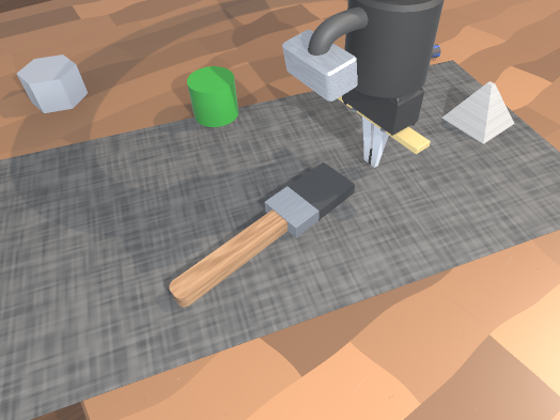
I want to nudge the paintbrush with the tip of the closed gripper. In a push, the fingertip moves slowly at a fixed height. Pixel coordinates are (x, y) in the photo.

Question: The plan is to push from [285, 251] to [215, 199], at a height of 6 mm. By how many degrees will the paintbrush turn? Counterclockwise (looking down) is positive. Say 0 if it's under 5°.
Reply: -45

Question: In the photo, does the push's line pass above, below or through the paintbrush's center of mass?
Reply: Below it

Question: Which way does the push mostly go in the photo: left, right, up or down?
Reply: left
